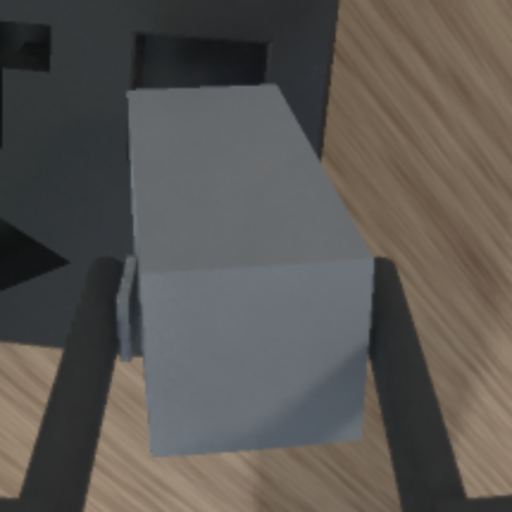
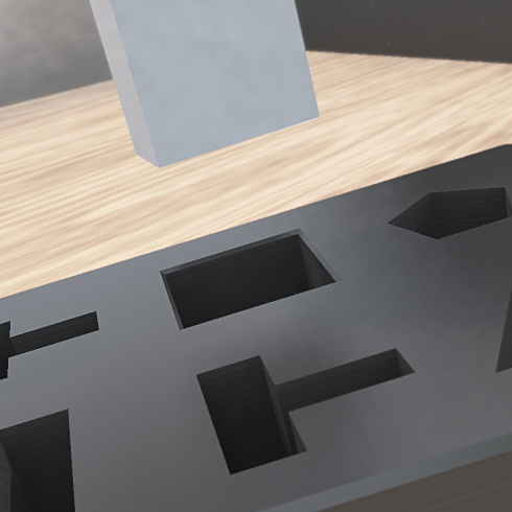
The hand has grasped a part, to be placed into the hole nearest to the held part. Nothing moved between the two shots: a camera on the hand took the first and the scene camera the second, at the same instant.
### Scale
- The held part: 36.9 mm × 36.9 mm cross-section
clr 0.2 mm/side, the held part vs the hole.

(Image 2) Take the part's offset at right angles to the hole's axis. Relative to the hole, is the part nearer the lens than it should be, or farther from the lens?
Farther

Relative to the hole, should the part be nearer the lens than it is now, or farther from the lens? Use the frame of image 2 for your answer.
Nearer

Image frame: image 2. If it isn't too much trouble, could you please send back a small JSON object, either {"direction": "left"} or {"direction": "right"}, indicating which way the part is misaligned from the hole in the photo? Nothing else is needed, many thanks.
{"direction": "right"}

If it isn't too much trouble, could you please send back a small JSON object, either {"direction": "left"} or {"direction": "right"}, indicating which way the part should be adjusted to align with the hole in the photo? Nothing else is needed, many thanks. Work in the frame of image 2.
{"direction": "left"}

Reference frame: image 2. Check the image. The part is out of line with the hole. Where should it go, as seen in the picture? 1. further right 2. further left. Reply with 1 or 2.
2

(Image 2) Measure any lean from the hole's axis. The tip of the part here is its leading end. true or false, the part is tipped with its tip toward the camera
true

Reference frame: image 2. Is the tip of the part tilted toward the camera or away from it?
toward
